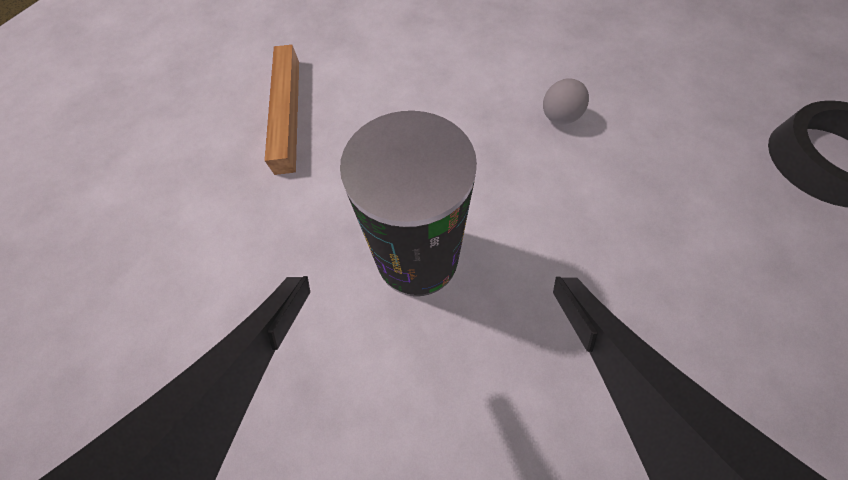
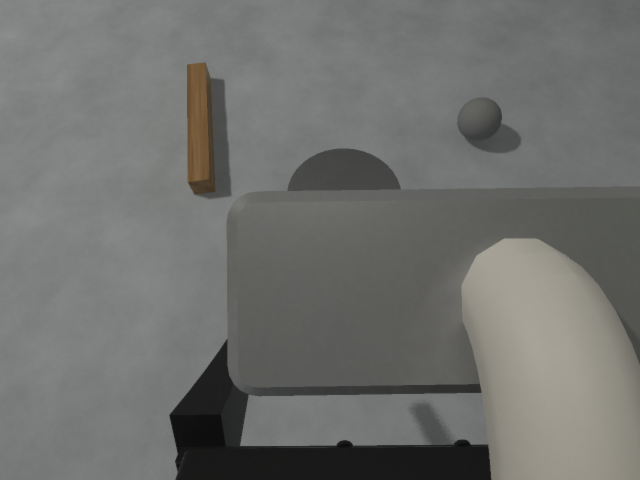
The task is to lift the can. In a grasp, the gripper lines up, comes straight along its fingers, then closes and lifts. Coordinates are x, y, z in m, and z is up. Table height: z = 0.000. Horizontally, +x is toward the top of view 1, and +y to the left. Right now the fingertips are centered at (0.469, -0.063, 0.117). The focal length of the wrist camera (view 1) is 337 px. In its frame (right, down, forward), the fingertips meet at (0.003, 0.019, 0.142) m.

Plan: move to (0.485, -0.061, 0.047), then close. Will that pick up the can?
No.

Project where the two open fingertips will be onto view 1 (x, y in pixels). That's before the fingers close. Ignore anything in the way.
(347, 292) and (510, 293)

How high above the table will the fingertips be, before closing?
0.047 m
